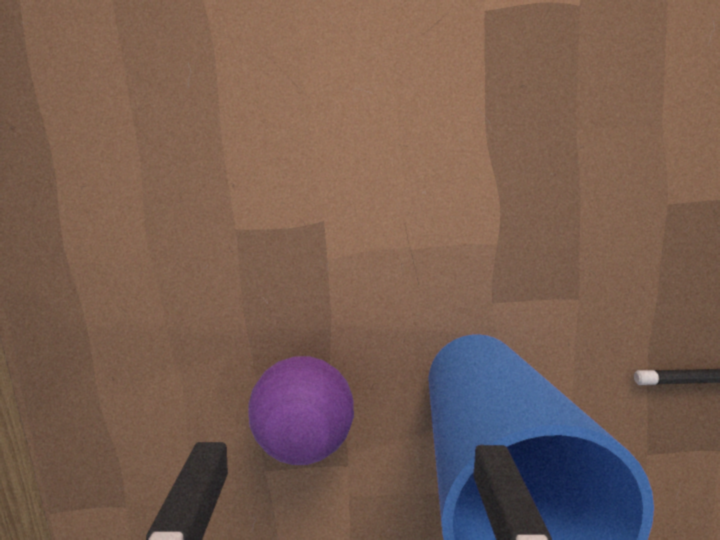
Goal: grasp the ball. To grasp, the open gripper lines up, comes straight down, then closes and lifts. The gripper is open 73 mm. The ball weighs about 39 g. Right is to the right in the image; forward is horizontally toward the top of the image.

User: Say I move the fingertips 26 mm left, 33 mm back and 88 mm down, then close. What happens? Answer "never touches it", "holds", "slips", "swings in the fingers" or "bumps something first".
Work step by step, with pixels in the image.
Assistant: Open fingertips: (221, 413) and (375, 414)
Their height above the table: 28 mm
Way in: clear.
The fingers overlap it by 23 mm from their tips.
Width at the pads: 49 mm
Once gripped, the pads press on it about 10° from head-on.
Weight: about 39 g
Center of mass: (301, 409), 1 mm horizontally from the middle of where it's gripped
The pads can hold that.
Answer: holds

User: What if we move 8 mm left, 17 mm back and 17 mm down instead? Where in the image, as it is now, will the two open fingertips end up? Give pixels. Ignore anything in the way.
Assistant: (220, 475) and (437, 477)

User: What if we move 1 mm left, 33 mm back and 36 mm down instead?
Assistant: (251, 481) and (445, 483)
